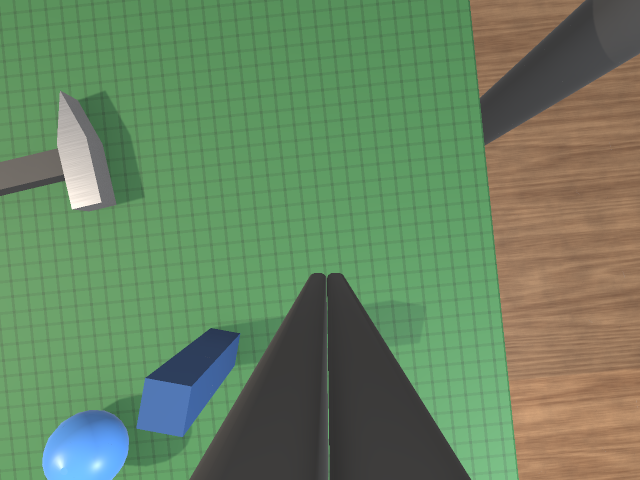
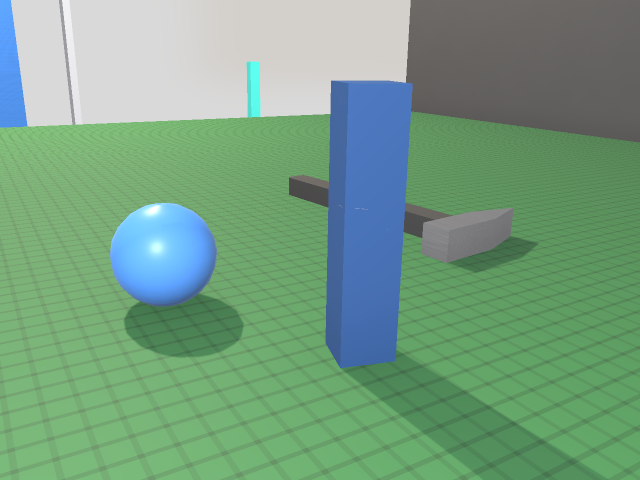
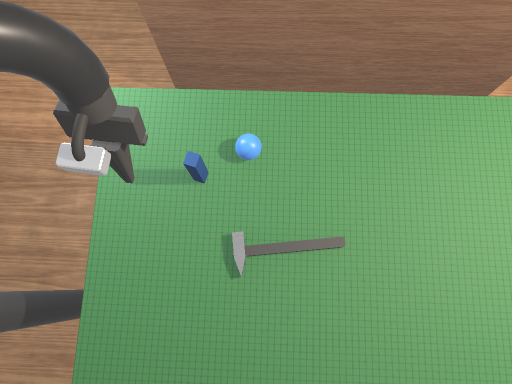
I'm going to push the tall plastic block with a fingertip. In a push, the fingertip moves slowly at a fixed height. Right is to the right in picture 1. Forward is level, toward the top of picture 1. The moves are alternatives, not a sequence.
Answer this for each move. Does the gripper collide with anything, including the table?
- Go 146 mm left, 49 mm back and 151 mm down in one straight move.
Yes
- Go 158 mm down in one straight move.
No
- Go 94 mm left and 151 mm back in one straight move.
No
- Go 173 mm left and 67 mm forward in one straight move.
No
